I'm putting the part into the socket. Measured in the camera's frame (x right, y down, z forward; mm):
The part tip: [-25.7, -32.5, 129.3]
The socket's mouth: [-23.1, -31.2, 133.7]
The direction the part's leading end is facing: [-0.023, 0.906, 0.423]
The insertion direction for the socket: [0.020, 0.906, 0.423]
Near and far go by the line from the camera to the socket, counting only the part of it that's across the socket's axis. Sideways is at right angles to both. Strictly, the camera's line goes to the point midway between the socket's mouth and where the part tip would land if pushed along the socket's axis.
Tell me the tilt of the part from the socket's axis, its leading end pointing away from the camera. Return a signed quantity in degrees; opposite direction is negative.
0.5
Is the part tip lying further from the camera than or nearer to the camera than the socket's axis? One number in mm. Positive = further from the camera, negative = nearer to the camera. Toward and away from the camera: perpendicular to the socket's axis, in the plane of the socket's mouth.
-3
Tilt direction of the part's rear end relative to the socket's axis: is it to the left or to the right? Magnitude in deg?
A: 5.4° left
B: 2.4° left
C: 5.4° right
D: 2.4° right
D
